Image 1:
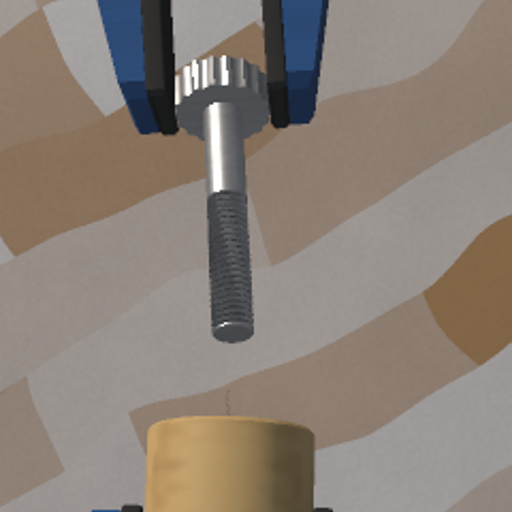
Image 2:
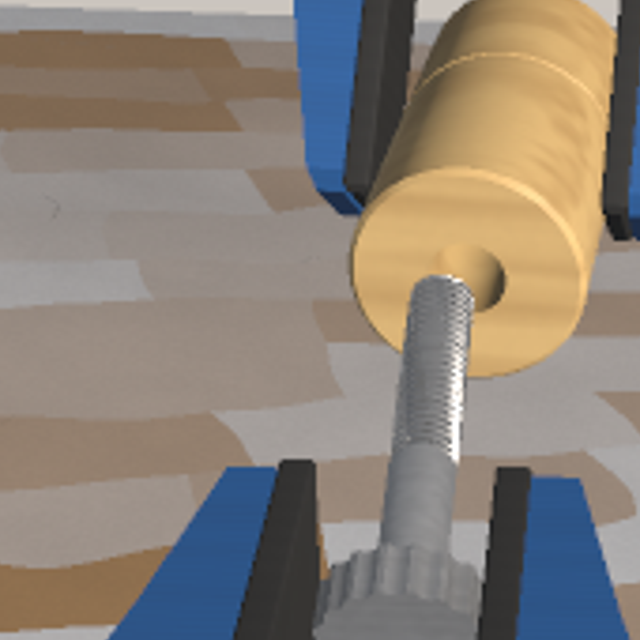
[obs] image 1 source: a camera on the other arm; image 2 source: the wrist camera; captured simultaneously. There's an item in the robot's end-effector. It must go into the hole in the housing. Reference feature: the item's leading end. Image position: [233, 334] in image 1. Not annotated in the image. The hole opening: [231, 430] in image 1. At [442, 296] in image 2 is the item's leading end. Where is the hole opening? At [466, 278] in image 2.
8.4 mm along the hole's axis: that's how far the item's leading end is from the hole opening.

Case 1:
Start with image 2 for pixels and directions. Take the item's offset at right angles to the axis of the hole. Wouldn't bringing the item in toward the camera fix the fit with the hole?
No
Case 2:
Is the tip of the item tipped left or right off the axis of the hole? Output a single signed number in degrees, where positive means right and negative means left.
-8
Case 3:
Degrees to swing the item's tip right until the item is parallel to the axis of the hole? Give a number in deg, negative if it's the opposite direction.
8
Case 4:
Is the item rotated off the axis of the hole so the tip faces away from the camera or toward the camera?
toward
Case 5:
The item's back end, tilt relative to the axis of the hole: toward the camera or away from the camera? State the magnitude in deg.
away, 11°
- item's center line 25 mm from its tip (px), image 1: [222, 107]
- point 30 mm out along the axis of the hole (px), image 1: [240, 125]
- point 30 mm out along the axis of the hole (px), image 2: [378, 551]
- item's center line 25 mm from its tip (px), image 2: [406, 614]
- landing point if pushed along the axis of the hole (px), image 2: [464, 231]
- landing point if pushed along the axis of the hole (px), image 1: [230, 423]
